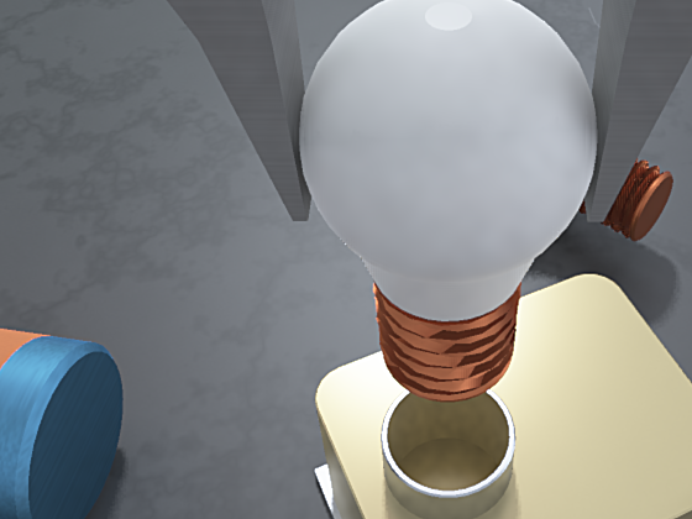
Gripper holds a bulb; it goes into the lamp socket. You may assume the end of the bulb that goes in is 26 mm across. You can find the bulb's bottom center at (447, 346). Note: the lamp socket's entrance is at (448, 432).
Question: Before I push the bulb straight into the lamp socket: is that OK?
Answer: Yes. It's lined up and straight, so guide it straight in.
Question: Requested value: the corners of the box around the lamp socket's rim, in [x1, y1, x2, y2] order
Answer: [386, 379, 509, 491]
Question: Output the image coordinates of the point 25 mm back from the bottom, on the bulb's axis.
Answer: (447, 262)
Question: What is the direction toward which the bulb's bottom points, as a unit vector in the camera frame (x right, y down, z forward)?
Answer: [0.00, 0.69, 0.72]
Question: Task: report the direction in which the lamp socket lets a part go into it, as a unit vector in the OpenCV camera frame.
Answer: [0.00, 0.69, 0.72]
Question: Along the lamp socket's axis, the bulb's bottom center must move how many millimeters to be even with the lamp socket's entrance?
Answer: 32.4 mm
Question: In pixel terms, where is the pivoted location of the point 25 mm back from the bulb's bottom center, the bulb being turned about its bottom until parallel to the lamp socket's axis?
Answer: (447, 262)
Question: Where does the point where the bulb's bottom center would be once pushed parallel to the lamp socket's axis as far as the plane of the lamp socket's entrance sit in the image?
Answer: (447, 432)
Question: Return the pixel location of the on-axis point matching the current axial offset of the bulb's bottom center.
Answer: (448, 346)
